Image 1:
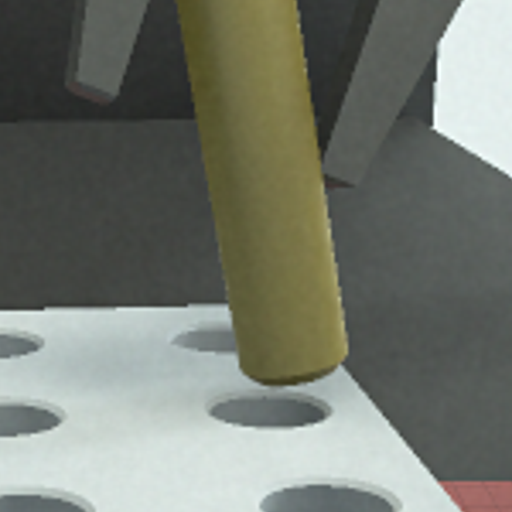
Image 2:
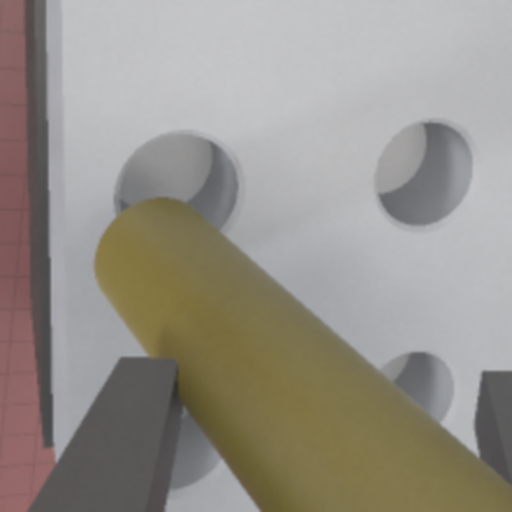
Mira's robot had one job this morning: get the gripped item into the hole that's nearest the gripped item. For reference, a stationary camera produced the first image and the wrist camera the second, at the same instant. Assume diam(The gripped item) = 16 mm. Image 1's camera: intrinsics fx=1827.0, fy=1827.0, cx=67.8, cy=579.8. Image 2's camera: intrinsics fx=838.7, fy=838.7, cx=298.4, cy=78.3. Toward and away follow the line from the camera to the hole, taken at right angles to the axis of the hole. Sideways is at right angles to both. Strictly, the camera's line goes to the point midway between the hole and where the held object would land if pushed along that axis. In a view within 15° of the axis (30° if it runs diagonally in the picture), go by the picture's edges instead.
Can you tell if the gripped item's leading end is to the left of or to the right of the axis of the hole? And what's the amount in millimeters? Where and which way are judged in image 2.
left, 7.3 mm
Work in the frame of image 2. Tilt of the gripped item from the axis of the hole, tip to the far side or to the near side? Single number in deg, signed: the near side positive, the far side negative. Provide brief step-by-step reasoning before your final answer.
Tip at [147, 248]
50 mm back along its center line: [360, 481]
If it were straight, that would be at [254, 491]
The difference has a component of 59.3 px to the far side
At about 9.81 px/mm, that's 59.3 / 9.81 = 6.0 mm
Its back end leans asin(6.0 / 50) = 7° that way, so its tip points to the near side
So: 7
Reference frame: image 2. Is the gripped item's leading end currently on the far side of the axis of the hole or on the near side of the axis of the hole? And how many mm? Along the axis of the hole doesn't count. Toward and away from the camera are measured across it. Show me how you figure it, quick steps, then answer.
Image 2: tip at [147, 248], hole at [181, 194]
Image 1: tip at [295, 373], hole at [268, 408]
Let g be the gap along the axis, d the offset away from image 2's camera, and s the offset to the right in image 2
s ≈ -7.3 mm
In image 2 it looks 3.6 mm out along the axis: 0.38 g + 0.92 d + 0.07 s = 3.6
In image 1 it looks 5.2 mm out along the axis: 0.95 g + 0.24 d - 0.19 s = 5.2
Solving: g = 3.2 mm, d = 3.1 mm
So: far side, 3.1 mm
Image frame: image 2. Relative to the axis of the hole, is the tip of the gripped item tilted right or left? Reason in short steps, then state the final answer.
Tip at [147, 248]
50 mm back along its center line: [360, 481]
If it were straight, that would be at [254, 491]
The difference has a component of 99.4 px right
At about 12.55 px/mm, that's 99.4 / 12.55 = 7.9 mm
Its back end leans asin(7.9 / 50) = 9° that way, so its tip points left
So: left
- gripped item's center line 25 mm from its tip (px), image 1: [268, 205]
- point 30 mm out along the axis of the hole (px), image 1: [277, 199]
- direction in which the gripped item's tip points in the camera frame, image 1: [0.20, 0.91, 0.36]
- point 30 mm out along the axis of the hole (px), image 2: [240, 287]
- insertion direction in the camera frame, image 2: [-0.33, -0.20, 0.92]
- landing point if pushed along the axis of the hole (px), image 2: [143, 239]
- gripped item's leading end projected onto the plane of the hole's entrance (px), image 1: [294, 394]
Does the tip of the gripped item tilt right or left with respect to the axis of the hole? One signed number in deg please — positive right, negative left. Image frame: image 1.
11
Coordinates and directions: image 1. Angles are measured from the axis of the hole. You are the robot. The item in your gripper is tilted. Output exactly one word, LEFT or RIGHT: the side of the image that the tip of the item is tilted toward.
RIGHT
